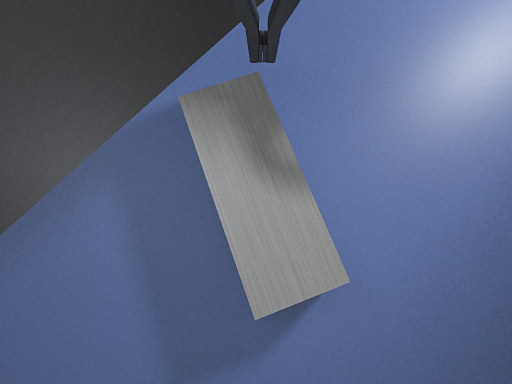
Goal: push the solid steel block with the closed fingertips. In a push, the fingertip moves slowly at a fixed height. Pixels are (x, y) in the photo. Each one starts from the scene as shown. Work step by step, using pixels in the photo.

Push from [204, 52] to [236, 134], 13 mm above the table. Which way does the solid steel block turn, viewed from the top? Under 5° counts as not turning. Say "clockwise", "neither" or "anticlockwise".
Center of mass: [256, 188]
Looking along the push, its line passes 1 mm left of the center of mass.
That leaves almost no lever to turn it.
Answer: neither

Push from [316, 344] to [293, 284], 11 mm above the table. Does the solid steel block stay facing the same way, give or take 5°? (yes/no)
Center of mass: [256, 188]
The line of the push goes through the center of mass.
That leaves almost no lever to turn it.
Answer: yes

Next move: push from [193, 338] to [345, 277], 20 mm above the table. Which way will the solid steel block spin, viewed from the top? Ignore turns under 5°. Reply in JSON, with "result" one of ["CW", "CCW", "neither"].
Center of mass: [256, 188]
Looking along the push, its line passes 65 mm right of the center of mass.
Pushing on the right turns it counterclockwise.
Answer: {"result": "CCW"}

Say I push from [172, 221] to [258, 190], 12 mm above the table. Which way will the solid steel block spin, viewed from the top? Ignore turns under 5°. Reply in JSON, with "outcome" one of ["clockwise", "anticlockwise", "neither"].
Center of mass: [256, 188]
Looking along the push, its line passes 1 mm right of the center of mass.
That leaves almost no lever to turn it.
Answer: {"outcome": "neither"}

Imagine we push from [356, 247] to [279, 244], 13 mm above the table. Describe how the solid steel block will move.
Center of mass: [256, 188]
Looking along the push, its line passes 33 mm left of the center of mass.
Pushing on the left turns it clockwise.
Answer: It slides, and turns clockwise by about 25° (seen from above).

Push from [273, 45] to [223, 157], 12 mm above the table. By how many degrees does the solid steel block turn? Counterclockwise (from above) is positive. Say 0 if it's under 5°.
Center of mass: [256, 188]
Looking along the push, its line passes 28 mm right of the center of mass.
Pushing on the right turns it counterclockwise.
Answer: 18

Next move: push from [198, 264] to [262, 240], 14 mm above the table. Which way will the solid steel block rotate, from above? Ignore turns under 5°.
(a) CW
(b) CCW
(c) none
Center of mass: [256, 188]
Looking along the push, its line passes 30 mm right of the center of mass.
Pushing on the right turns it counterclockwise.
Answer: b

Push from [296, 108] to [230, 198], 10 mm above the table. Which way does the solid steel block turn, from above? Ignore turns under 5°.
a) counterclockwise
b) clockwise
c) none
Center of mass: [256, 188]
Looking along the push, its line passes 11 mm right of the center of mass.
Pushing on the right turns it counterclockwise.
Answer: a
